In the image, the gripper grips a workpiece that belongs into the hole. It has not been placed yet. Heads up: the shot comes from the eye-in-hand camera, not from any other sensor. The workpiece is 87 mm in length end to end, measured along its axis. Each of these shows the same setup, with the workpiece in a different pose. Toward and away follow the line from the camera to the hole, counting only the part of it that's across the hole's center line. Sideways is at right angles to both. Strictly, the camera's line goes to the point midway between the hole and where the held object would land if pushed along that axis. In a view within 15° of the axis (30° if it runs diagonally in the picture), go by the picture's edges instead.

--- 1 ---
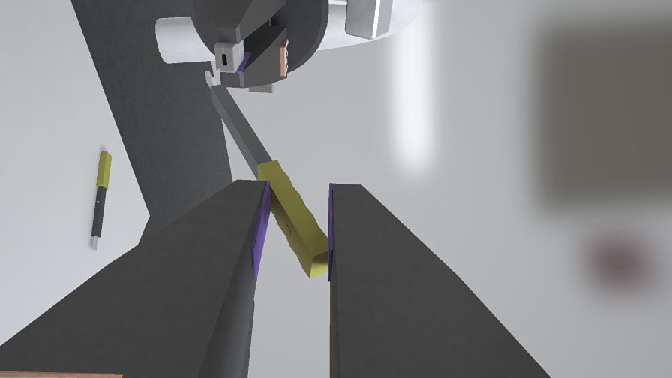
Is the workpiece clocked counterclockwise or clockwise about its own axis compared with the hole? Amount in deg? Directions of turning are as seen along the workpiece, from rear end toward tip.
0.0°
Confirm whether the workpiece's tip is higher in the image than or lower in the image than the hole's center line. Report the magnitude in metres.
0.001 m higher
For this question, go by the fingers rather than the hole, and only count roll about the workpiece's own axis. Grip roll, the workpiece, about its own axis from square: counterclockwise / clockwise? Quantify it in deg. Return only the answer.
3.8° clockwise
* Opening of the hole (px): [224, 59]
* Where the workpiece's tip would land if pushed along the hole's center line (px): [223, 56]

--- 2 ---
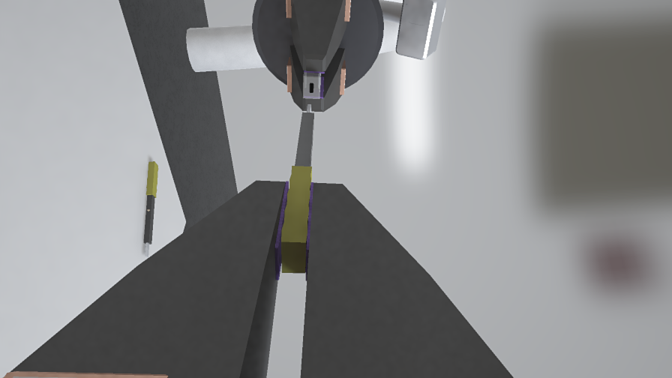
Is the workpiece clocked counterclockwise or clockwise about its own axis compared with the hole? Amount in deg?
0.0°
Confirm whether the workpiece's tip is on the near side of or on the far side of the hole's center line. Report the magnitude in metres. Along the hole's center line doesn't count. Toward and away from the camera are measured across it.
0.000 m
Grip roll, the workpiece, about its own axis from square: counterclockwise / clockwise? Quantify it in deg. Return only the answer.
0.0°
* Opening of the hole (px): [311, 87]
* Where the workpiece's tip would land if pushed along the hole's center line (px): [311, 87]

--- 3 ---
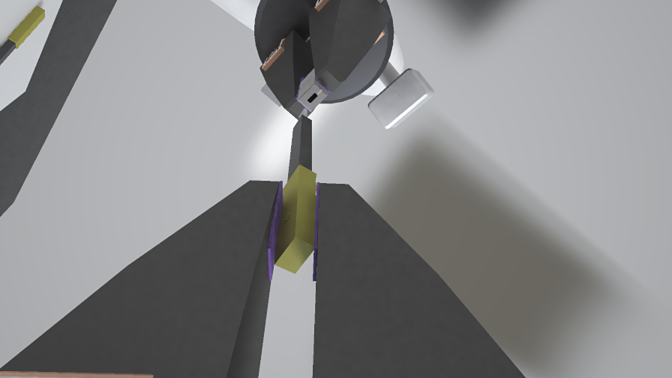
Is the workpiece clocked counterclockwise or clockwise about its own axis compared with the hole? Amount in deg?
10.8° counterclockwise
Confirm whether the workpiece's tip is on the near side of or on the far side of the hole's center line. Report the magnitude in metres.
0.004 m to the far side
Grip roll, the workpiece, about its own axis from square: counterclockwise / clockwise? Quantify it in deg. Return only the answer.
30.2° clockwise
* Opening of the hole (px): [312, 98]
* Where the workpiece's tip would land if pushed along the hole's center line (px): [304, 106]

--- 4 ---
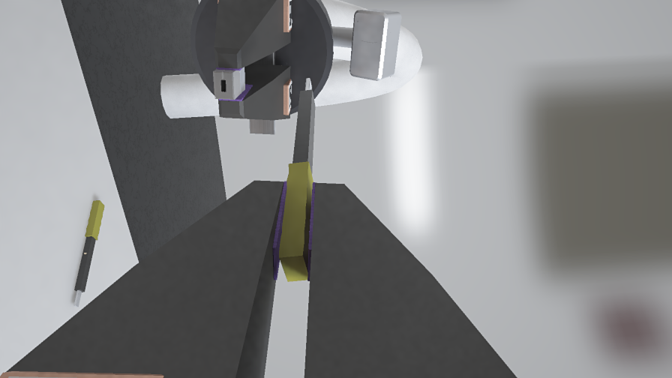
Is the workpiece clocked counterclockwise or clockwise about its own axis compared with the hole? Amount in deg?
11.0° counterclockwise
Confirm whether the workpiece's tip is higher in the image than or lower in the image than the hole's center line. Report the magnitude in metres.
0.001 m higher
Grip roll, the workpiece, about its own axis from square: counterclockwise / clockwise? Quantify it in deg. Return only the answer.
10.9° counterclockwise
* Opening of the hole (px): [223, 85]
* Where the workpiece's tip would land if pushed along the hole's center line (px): [309, 82]

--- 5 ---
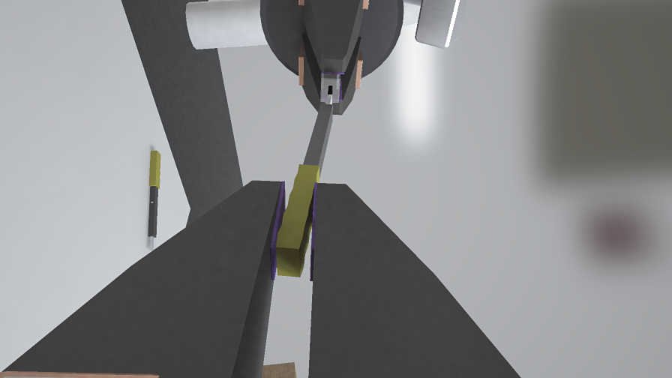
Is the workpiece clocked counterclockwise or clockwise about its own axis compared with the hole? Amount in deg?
2.1° counterclockwise
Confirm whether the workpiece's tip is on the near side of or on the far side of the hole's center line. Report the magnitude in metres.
0.000 m
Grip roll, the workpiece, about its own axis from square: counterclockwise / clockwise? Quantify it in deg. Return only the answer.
2.1° counterclockwise
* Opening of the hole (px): [330, 90]
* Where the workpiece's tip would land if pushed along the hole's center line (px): [330, 91]

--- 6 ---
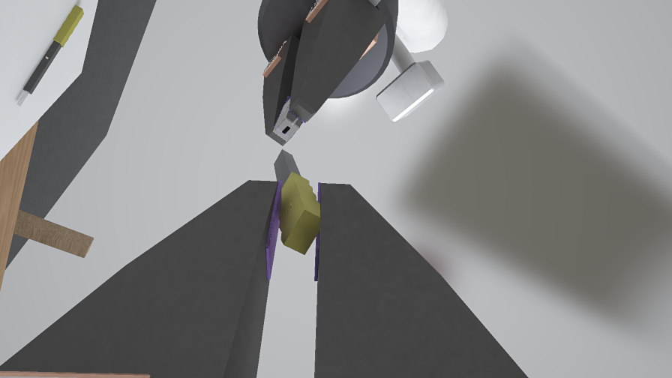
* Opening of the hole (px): [286, 130]
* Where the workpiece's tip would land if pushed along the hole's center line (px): [289, 130]

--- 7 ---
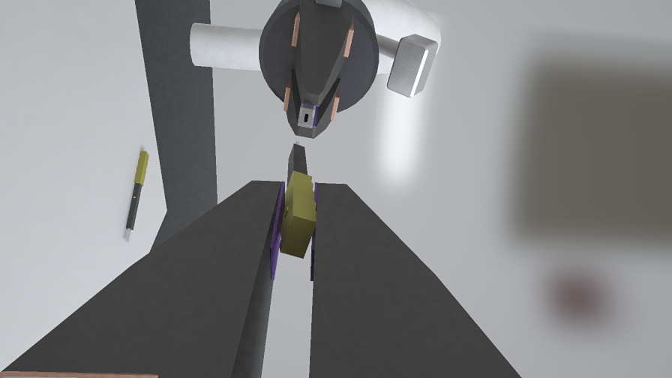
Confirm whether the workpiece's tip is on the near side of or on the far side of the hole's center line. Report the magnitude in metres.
0.005 m to the near side
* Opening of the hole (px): [306, 117]
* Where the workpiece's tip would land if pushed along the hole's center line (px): [304, 108]

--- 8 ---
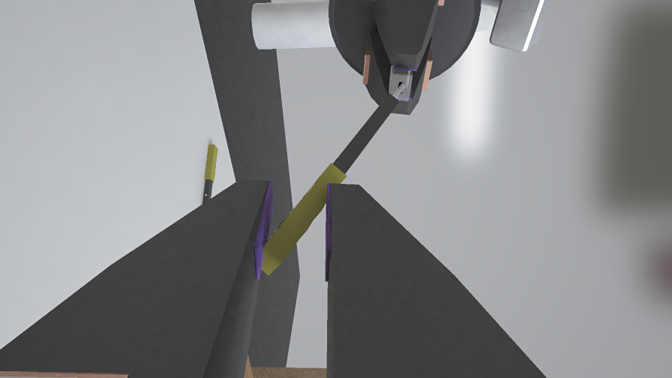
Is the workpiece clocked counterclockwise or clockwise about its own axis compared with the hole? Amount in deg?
29.5° clockwise
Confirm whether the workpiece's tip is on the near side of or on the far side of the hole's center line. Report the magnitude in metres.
0.002 m to the near side
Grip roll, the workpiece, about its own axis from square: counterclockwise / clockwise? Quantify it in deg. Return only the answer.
26.2° clockwise
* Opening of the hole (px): [400, 87]
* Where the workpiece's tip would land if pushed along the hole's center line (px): [401, 82]
